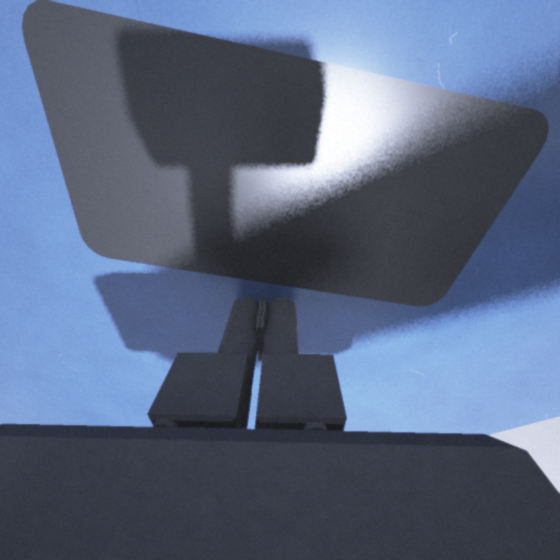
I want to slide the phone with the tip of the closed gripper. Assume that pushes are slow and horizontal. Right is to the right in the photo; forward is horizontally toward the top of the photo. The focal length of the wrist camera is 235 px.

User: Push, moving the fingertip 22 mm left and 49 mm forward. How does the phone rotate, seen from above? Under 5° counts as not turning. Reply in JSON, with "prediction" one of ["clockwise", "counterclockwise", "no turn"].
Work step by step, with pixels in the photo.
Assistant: The push goes from (264, 313) to (202, 213).
In the photo, it goes mostly up.
The center of mass is at (285, 194).
The push's line passes left of the center of mass.
Pushing up, left of the center of mass, turns it clockwise.
Answer: {"prediction": "clockwise"}
